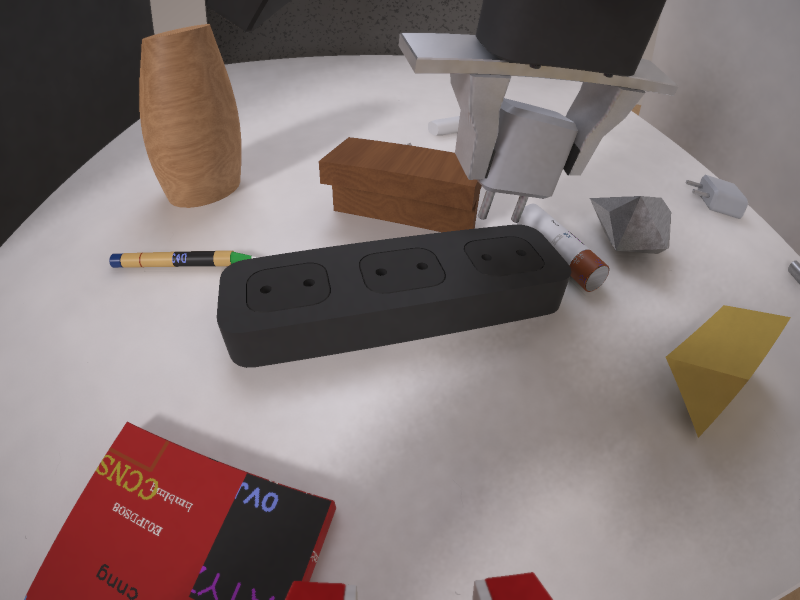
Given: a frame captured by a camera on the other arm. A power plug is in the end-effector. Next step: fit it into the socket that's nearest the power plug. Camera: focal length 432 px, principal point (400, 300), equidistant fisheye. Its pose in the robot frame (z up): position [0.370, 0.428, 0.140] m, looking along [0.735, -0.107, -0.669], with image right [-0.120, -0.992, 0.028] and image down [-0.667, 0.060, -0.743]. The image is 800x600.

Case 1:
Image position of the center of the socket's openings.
(504, 255)
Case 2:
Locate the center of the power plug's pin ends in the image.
(498, 219)
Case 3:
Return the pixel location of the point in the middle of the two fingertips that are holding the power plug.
(520, 162)
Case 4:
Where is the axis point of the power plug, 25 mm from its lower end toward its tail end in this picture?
(515, 173)
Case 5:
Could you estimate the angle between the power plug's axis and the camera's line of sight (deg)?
66
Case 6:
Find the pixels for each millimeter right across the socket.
2.1
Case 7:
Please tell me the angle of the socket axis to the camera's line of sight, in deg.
56
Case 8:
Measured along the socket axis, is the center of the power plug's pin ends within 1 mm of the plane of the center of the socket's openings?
no
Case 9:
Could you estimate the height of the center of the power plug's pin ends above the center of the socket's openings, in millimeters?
12.5
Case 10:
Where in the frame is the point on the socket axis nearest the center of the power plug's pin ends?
(508, 233)
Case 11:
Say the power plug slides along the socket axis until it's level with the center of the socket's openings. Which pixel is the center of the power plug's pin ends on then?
(494, 240)
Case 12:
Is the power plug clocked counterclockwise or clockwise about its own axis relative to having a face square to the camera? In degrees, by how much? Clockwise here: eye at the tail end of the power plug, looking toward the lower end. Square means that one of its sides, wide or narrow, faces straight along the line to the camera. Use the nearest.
35° counterclockwise
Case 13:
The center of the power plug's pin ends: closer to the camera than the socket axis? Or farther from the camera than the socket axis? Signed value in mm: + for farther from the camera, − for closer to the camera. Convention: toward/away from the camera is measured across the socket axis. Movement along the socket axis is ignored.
10.8
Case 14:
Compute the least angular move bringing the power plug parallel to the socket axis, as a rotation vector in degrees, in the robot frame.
[-11, -2, 0]
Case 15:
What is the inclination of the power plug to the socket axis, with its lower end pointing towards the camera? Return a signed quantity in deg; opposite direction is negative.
6
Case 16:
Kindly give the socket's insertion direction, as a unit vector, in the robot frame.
[0.00, 0.00, -1.00]
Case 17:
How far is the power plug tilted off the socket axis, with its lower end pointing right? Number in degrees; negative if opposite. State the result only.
-9
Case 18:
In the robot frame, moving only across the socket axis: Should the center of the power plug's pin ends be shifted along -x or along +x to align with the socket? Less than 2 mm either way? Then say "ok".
-x
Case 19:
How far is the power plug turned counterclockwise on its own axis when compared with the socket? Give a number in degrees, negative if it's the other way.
0
